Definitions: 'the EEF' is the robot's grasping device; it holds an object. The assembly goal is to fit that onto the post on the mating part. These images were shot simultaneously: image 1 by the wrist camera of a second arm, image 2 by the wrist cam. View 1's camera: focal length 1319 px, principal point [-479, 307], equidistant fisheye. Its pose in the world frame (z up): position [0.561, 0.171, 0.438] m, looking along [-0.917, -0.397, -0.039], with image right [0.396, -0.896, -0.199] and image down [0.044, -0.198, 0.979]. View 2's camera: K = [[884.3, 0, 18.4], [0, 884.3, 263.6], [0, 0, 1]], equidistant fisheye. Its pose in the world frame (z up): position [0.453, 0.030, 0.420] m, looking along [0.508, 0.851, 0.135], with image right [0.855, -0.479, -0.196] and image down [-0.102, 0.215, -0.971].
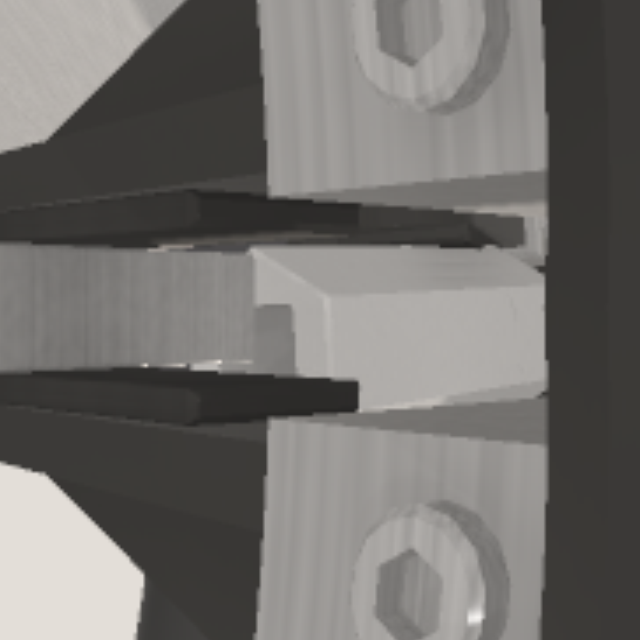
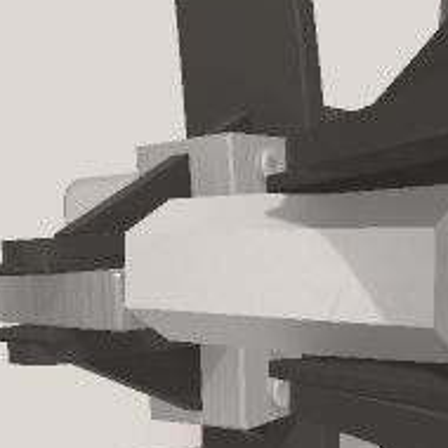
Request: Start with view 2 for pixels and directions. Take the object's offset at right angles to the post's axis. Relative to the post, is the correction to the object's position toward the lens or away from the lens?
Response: Away from the lens
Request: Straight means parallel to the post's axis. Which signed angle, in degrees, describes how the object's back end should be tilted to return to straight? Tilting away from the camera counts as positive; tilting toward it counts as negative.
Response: -4.9°
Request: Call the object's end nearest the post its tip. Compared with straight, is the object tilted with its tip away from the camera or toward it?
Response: It's tilted with its tip toward the camera.
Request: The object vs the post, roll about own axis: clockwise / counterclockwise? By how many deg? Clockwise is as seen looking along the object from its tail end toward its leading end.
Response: Clockwise, 3.2°
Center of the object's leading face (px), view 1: [256, 358]
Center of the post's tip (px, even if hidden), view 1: [217, 307]
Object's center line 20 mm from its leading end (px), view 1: [416, 342]
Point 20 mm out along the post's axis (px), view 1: [374, 307]
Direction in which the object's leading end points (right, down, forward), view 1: [-0.95, 0.03, -0.32]
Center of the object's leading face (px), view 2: [167, 269]
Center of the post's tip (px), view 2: [142, 299]
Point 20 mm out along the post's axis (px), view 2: [278, 302]
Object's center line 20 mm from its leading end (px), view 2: [330, 273]
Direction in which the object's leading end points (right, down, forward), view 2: [-0.58, -0.01, 0.81]
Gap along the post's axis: 5.7 mm
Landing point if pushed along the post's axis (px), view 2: [133, 270]
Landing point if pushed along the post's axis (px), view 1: [205, 360]
